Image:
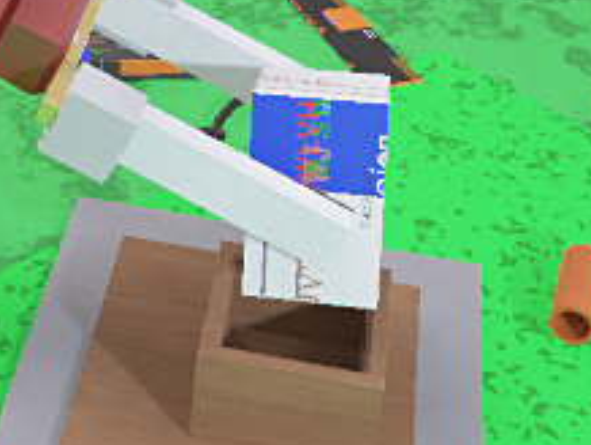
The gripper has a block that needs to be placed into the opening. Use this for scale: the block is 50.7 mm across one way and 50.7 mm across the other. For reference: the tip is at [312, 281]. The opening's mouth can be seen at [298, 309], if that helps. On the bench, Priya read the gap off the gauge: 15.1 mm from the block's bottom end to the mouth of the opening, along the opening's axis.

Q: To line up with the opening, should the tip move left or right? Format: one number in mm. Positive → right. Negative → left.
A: -4

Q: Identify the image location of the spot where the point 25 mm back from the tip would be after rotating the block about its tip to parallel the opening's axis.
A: [319, 231]

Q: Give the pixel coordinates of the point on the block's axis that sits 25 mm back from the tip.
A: [315, 220]

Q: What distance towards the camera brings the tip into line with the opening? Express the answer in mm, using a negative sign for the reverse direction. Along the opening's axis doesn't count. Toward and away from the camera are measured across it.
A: 0

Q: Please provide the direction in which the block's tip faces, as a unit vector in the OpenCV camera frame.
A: [-0.04, 0.99, 0.09]

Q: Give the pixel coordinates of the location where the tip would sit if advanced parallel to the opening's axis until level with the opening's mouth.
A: [308, 311]

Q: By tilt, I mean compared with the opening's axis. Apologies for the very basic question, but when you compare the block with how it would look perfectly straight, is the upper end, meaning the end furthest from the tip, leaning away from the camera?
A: Yes

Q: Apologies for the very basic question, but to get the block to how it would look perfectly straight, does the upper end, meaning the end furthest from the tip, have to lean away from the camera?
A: No
